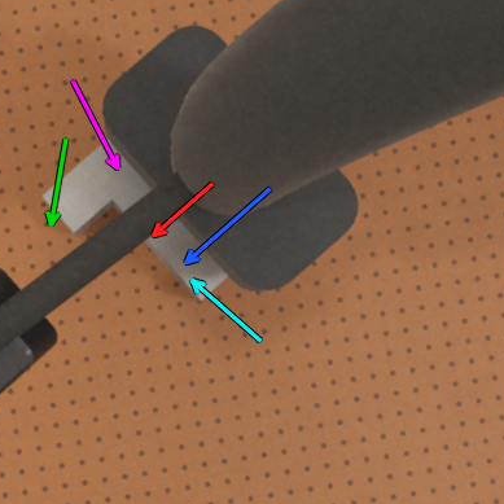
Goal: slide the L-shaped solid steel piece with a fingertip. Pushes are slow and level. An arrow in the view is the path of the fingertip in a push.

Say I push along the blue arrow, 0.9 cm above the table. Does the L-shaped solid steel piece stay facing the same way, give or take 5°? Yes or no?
No
